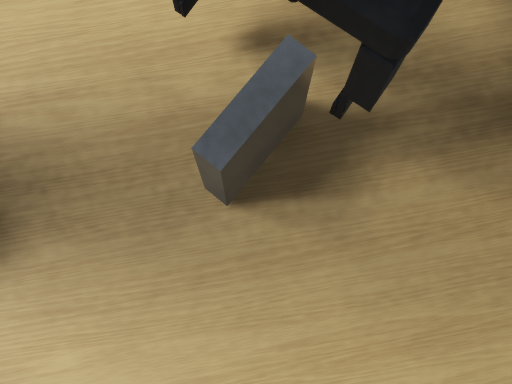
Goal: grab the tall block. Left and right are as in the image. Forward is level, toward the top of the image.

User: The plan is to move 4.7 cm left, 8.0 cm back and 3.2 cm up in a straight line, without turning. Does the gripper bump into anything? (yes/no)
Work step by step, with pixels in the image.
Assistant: Path of the gripper's tip: [264, 53] to [157, 201]
Height above the table: 4.7 cm to 7.9 cm
Nothing is in the way.
Answer: no
